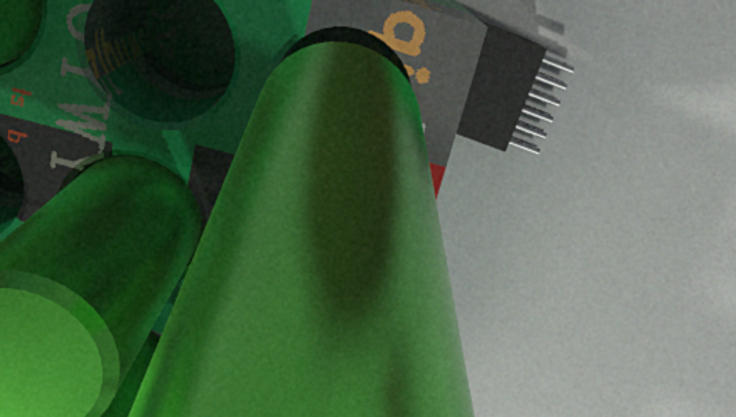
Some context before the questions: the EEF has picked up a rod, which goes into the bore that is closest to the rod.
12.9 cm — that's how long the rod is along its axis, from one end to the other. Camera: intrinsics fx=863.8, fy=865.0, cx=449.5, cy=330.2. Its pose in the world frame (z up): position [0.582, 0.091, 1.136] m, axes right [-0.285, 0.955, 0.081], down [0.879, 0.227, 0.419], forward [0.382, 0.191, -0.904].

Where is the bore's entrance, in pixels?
(342, 101)
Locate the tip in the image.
(339, 123)
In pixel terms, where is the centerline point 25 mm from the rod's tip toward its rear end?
(335, 171)
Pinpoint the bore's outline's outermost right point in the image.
(413, 100)
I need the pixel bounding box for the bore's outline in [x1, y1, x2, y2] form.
[271, 27, 413, 171]
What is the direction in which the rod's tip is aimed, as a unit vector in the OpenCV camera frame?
[-0.08, -0.50, 0.86]
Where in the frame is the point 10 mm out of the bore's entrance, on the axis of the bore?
(341, 110)
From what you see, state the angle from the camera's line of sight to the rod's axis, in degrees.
16.8 degrees
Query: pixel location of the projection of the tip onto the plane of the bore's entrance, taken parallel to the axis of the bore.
(344, 92)
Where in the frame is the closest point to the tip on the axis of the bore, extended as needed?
(337, 134)
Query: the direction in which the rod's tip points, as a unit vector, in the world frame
[-0.09, -0.03, -1.00]
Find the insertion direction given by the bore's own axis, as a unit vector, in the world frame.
[0.00, 0.00, -1.00]
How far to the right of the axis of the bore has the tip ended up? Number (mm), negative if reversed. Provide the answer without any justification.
+0.6
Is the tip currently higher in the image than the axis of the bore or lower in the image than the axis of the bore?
Higher
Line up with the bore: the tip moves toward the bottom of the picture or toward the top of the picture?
Down
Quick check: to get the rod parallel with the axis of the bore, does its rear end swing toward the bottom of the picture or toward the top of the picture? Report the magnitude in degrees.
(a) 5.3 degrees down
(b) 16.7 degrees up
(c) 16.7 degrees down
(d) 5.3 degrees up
d
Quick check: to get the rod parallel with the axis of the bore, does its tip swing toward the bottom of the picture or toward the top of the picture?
Down
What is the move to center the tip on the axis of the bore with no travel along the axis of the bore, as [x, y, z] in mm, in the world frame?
[2.0, 0.0, 0.0]
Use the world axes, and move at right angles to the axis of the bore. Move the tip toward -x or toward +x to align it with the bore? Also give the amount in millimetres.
+x, 2.0 mm
